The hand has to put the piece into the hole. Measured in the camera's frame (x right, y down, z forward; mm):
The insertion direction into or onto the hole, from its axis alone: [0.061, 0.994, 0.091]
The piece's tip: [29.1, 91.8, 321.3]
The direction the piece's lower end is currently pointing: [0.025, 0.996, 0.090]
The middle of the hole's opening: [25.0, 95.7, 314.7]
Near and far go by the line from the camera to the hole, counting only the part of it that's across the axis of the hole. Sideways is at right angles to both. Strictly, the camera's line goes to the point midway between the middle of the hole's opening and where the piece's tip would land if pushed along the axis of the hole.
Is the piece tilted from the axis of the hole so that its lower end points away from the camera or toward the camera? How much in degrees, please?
0 degrees
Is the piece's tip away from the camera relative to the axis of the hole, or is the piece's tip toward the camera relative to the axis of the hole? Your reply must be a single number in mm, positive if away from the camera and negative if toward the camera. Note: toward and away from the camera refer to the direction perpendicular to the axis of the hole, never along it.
7.2
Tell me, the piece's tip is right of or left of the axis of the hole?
right
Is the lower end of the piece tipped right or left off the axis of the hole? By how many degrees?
left, 2 degrees
